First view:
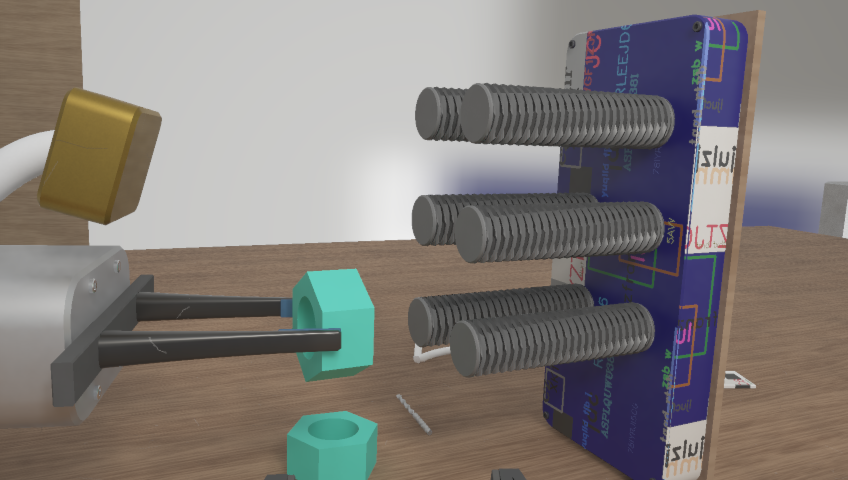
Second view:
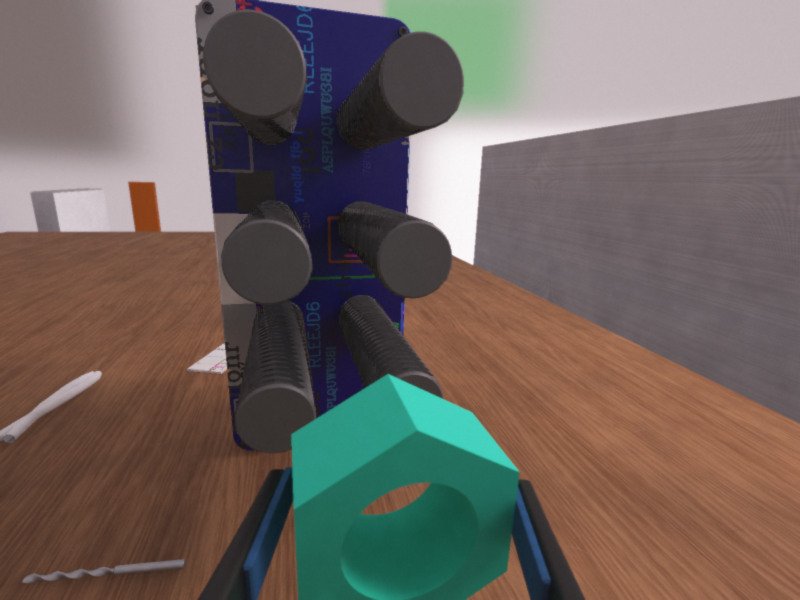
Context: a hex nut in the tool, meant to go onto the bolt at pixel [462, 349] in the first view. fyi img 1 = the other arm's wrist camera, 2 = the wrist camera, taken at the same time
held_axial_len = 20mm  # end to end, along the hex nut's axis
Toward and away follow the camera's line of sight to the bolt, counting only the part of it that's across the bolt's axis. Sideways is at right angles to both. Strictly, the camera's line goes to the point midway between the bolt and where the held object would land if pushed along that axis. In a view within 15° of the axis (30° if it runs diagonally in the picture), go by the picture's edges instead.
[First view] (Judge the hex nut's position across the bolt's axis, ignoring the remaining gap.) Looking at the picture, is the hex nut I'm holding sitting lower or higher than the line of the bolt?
higher
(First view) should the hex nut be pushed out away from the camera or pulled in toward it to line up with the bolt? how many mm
pulled in toward the camera, 14 mm
